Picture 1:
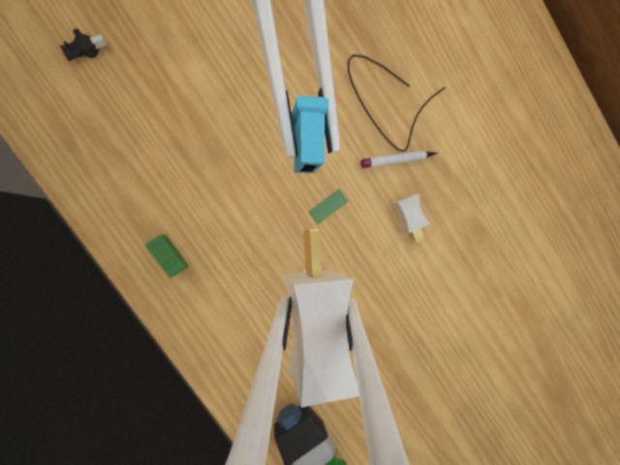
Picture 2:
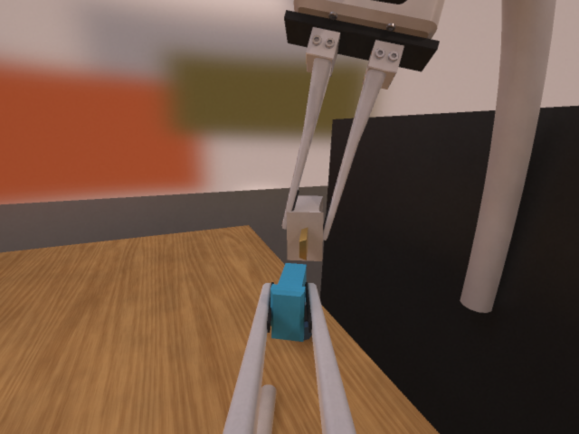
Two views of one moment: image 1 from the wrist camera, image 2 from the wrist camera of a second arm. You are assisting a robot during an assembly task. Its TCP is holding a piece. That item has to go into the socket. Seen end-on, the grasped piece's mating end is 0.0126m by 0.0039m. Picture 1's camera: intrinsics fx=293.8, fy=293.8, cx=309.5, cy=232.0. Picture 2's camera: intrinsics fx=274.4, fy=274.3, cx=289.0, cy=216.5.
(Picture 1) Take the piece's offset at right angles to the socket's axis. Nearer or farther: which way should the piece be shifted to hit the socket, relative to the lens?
Farther

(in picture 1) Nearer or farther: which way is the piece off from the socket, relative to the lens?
Nearer

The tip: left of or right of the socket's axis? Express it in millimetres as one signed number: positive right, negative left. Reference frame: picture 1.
1

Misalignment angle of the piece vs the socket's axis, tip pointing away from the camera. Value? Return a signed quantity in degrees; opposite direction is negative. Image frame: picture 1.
0

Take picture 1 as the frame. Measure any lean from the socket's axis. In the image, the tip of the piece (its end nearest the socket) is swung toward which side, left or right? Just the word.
left

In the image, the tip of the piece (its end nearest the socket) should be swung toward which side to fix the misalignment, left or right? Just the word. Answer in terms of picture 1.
right

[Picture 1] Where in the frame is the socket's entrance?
[308, 168]

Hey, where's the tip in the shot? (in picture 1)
[311, 229]

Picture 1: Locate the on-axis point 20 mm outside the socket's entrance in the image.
[309, 217]

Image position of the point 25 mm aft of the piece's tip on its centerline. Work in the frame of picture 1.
[315, 293]

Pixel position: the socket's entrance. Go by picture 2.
[295, 281]

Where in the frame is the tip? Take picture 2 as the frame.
[302, 250]

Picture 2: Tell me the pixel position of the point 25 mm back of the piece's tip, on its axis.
[305, 233]

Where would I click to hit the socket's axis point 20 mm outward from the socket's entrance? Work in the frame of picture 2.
[301, 261]

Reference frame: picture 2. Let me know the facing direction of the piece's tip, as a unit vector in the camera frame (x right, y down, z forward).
[-0.11, 0.30, -0.95]

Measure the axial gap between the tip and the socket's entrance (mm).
25

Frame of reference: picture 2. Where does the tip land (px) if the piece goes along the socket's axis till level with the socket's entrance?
[296, 273]

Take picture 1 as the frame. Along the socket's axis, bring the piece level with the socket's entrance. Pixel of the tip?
[310, 166]
